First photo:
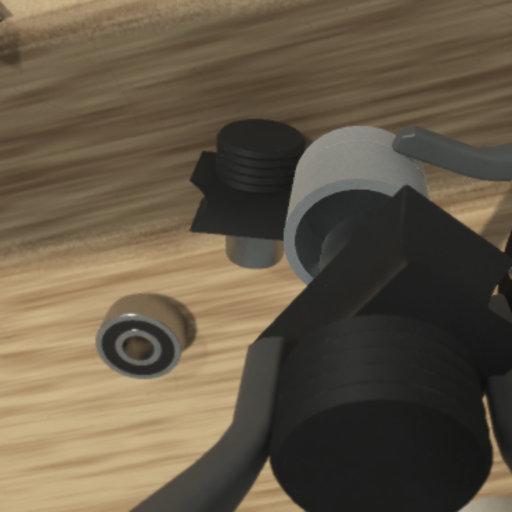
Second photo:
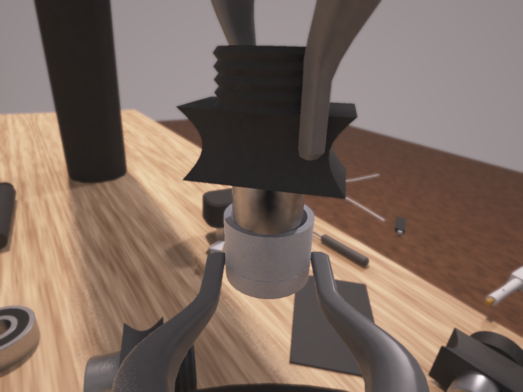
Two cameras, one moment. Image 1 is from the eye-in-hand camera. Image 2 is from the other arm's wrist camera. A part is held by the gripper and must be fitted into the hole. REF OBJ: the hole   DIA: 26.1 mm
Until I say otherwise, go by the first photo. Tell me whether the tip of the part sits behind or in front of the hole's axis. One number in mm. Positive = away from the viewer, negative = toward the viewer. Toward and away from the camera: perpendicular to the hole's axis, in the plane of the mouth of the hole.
+2

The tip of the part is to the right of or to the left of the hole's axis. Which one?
right

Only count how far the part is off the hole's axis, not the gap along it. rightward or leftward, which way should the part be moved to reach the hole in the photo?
leftward

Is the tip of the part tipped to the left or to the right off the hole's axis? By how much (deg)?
0.0 degrees
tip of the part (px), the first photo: (376, 255)
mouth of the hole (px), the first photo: (358, 244)
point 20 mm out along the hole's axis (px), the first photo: (357, 309)
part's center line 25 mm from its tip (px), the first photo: (378, 342)
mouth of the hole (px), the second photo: (269, 213)
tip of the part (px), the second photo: (267, 217)
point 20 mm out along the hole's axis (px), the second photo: (271, 157)
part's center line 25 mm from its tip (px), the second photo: (270, 142)
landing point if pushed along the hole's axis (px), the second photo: (267, 219)
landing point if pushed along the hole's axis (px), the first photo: (376, 253)
